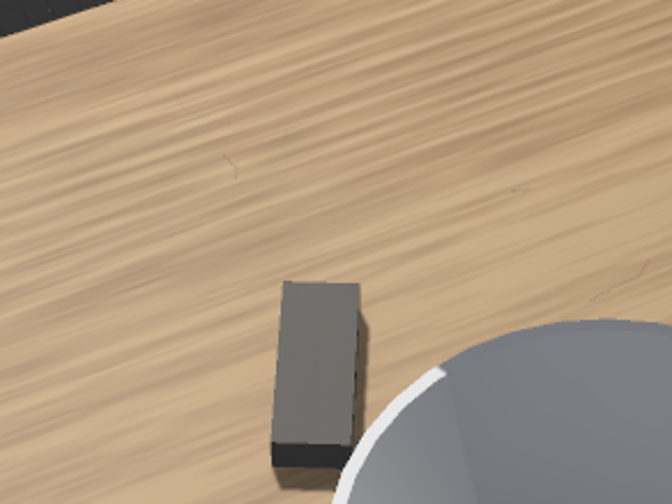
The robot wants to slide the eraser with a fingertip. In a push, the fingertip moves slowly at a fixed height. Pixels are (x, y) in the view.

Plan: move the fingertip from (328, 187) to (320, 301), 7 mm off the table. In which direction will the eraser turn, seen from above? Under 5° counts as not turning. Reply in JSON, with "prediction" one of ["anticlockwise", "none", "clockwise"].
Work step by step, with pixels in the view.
In the view, it goes mostly down.
The center of mass is at (316, 373).
The push's line passes through the center of mass.
Pushing down, through the center of mass, slides it with almost no turn.
Answer: {"prediction": "none"}
